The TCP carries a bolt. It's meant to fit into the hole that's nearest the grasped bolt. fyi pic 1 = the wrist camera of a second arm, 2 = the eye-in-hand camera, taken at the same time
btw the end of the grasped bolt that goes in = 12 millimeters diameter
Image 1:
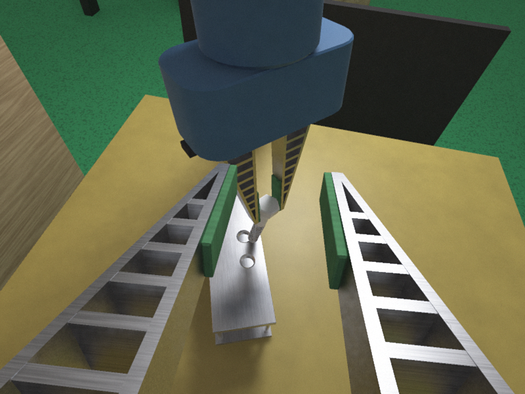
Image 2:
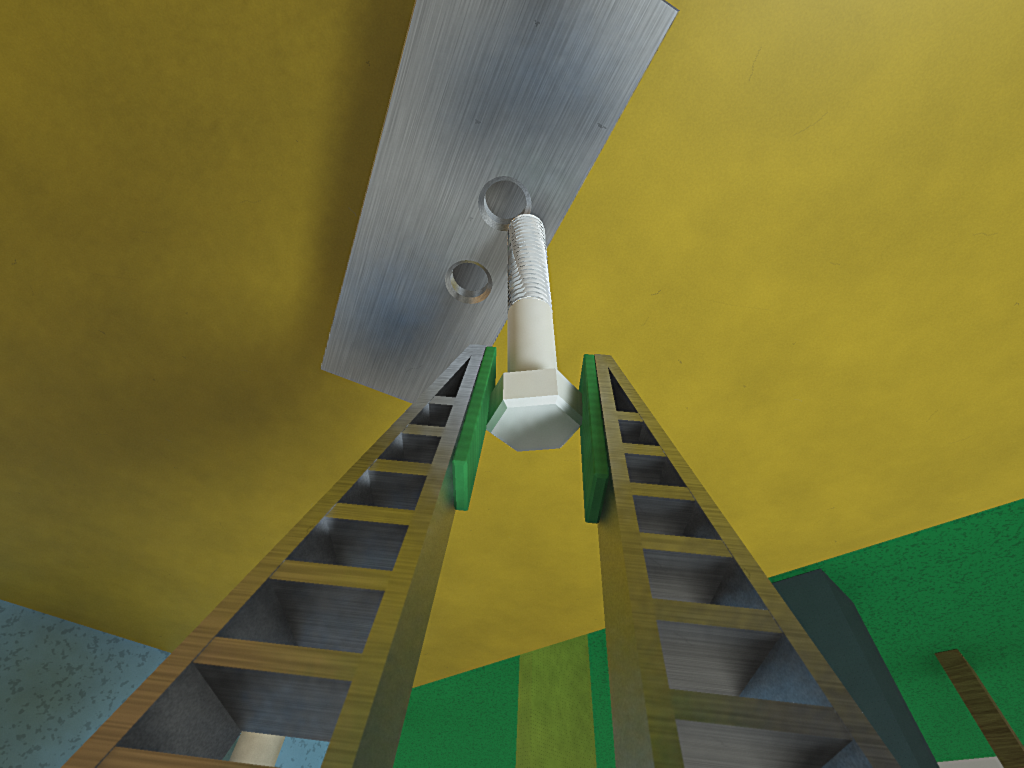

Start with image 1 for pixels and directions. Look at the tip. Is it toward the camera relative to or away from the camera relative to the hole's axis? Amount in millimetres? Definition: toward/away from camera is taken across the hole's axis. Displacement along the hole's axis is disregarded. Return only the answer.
toward, 2 mm
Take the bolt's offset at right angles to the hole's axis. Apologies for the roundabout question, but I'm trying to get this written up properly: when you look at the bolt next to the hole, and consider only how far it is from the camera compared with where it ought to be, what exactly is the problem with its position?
It's too close to the camera
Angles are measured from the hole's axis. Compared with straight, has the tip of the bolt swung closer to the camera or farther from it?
farther
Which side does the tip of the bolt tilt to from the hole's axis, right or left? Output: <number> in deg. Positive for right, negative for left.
-9
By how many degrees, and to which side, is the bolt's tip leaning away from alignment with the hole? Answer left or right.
9 degrees, left
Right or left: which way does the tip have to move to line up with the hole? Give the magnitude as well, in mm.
left, 10 mm
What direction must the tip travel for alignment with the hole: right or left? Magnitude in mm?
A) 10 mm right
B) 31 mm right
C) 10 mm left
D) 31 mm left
C
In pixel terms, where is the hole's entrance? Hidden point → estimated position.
[243, 236]
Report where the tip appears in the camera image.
[252, 237]
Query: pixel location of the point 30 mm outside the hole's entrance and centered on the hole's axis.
[244, 221]
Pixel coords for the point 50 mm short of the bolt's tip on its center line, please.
[262, 217]
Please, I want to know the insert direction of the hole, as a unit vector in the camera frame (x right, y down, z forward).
[-0.06, 0.60, 0.79]
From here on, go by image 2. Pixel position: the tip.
[526, 230]
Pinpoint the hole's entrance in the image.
[504, 204]
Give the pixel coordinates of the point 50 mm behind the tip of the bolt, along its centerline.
[531, 339]
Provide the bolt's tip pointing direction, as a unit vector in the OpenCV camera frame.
[-0.01, -0.77, 0.64]
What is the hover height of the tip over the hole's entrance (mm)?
1 mm
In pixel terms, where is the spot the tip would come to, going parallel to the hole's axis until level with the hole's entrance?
[526, 228]
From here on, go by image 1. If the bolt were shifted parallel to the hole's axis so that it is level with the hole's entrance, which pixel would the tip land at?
[252, 238]
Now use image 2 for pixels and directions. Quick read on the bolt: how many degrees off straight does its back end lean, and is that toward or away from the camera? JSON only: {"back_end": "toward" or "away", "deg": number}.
{"back_end": "away", "deg": 10}
